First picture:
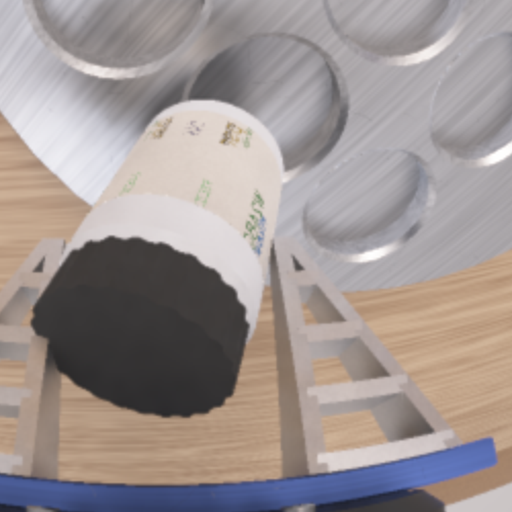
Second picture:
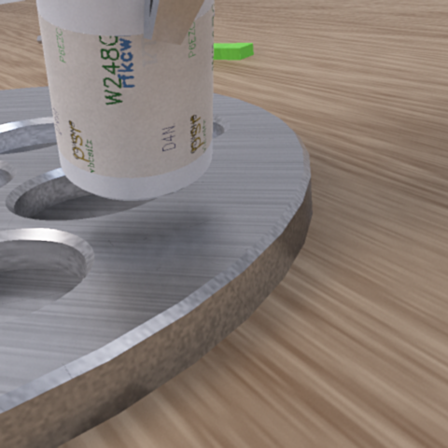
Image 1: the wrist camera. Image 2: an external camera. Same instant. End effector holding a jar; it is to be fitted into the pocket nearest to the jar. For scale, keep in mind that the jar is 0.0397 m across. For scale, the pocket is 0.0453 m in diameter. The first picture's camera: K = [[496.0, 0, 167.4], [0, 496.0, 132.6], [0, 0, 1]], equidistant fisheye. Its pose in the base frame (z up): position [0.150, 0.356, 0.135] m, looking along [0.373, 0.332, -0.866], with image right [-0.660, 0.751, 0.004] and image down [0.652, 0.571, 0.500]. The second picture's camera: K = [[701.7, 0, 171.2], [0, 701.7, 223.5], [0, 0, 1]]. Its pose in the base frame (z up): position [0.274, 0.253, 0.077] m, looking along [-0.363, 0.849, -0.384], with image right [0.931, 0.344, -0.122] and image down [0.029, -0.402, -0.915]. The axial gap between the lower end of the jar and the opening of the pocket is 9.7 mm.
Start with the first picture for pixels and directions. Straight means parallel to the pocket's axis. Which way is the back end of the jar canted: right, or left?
It's canted left.
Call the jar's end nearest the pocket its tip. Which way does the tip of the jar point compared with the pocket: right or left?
Right
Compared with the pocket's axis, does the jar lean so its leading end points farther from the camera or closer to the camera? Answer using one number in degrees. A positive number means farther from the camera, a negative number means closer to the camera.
5.4
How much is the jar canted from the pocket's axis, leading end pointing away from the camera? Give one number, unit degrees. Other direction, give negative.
5.4
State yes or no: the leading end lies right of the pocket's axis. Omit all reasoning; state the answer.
no
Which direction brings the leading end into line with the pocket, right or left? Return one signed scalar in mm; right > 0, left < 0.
18
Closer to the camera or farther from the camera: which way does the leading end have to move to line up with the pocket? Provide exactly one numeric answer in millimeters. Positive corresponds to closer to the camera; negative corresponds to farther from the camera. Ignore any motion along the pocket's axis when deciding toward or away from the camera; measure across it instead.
5
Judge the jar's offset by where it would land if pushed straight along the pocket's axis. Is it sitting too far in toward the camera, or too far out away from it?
Too far out away from it
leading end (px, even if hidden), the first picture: (211, 163)
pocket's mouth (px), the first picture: (266, 115)
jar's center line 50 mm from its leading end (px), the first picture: (156, 297)
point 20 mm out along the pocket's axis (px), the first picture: (280, 153)
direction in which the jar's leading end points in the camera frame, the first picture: [0.28, -0.47, 0.84]
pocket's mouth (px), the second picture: (91, 186)
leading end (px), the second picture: (136, 160)
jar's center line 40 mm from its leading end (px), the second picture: (126, 13)
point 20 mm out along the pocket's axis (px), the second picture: (79, 118)
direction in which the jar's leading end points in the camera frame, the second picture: [0.03, 0.78, 0.62]
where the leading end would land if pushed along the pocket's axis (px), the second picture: (141, 194)
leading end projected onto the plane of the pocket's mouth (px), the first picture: (208, 145)
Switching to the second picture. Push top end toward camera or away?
away
